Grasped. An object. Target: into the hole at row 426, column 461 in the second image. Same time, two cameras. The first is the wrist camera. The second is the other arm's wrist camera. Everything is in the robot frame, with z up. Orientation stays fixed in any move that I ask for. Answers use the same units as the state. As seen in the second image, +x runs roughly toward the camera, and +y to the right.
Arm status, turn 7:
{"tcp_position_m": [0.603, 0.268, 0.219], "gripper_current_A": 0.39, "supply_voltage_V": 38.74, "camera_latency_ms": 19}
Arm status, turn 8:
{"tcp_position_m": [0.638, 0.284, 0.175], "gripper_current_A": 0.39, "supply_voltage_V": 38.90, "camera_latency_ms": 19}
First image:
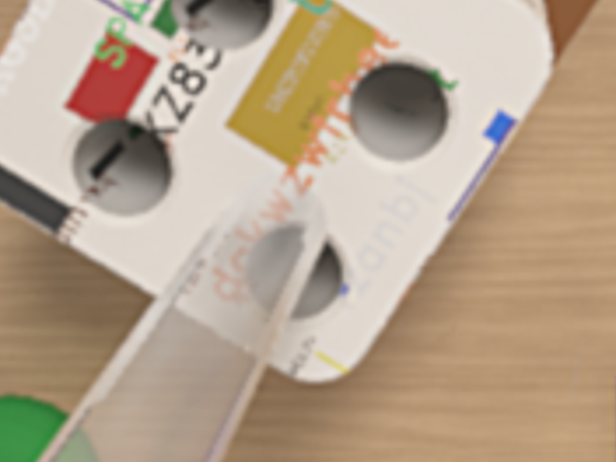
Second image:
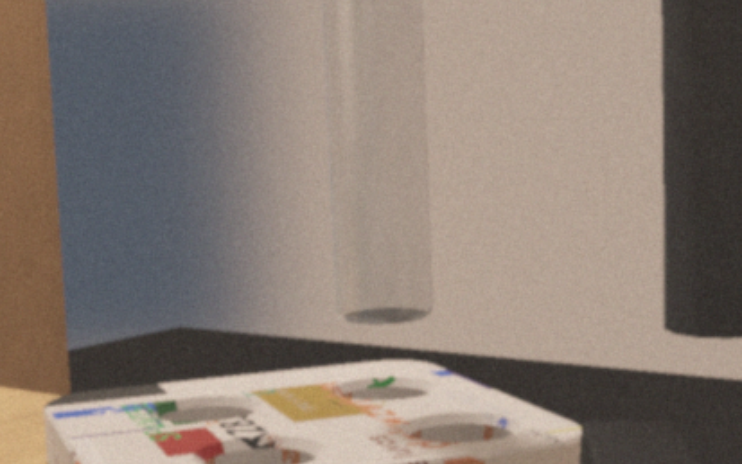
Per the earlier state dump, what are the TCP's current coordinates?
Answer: [0.638, 0.284, 0.175]
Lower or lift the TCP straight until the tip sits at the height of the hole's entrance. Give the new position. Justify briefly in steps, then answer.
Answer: Now at [0.638, 0.284, 0.175]
Move by [0.000, 0.000, -0.015]
x: 0.638 + 0.000 = 0.638
y: 0.284 + 0.000 = 0.284
z: 0.175 - 0.015 = 0.160
Final answer: [0.638, 0.284, 0.160]
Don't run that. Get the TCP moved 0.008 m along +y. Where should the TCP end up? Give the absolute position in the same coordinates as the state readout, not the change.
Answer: [0.638, 0.292, 0.175]
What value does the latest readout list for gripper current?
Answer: 0.39 A
